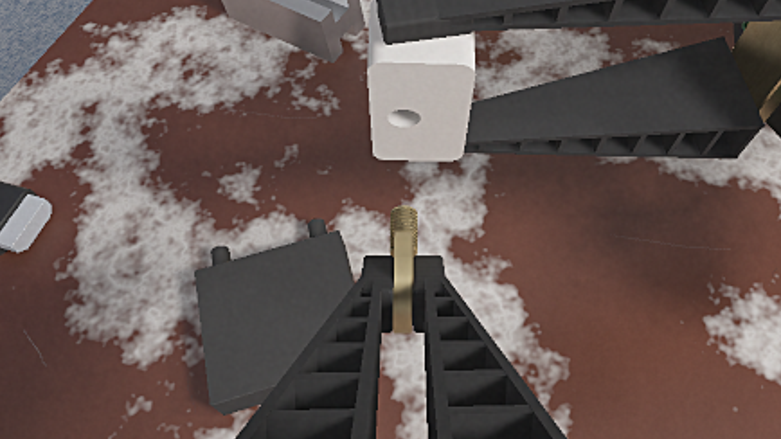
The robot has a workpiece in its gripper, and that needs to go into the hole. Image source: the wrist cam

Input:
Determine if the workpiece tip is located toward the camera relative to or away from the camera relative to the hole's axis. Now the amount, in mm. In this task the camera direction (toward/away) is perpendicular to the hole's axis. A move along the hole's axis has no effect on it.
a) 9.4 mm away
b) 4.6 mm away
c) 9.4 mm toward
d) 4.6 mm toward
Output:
a
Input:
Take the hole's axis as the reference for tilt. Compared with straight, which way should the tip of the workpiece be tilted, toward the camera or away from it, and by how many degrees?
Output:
Toward the camera, 9°
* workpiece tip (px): x=403, y=212
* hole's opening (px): x=404, y=118
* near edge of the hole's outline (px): x=404, y=109
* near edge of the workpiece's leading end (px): x=404, y=204
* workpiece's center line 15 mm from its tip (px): x=403, y=273
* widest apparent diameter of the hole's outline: 33 px
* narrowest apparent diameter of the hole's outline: 17 px
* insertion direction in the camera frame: [-0.04, -0.90, 0.44]
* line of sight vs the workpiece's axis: 56 deg
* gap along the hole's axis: 17.9 mm
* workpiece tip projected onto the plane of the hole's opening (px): x=404, y=140
